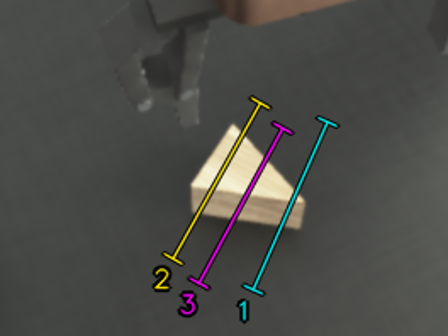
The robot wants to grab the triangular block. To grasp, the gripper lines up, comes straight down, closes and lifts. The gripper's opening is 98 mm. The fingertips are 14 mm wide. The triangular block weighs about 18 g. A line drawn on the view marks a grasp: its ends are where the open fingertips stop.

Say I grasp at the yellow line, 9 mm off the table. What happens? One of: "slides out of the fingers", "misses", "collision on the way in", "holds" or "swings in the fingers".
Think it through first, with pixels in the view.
Open fingertips: (173, 258) and (260, 103)
Way in: clear.
The fingers overlap it by 20 mm from their tips.
Width at the pads: 38 mm
Once gripped, the pads press on it head-on.
Weight: about 18 g
Center of mass: (241, 184), 14 mm horizontally from the middle of where it's gripped
The pads can hold that.
Answer: holds
